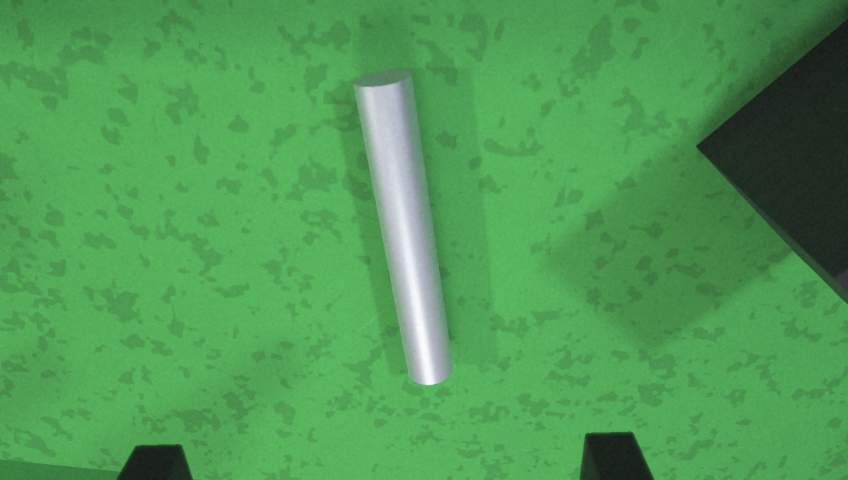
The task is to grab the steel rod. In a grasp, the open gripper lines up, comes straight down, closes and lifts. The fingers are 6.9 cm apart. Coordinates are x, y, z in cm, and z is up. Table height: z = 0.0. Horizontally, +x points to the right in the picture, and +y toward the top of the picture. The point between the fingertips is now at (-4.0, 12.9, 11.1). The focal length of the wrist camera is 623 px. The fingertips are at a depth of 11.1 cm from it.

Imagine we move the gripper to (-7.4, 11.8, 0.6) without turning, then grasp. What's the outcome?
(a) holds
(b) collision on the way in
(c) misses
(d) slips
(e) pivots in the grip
b

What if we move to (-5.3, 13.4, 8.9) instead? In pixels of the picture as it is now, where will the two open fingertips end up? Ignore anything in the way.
(163, 375) and (498, 365)

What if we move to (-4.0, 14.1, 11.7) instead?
(167, 464) and (598, 453)

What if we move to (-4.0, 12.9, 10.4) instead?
(204, 450) and (572, 440)
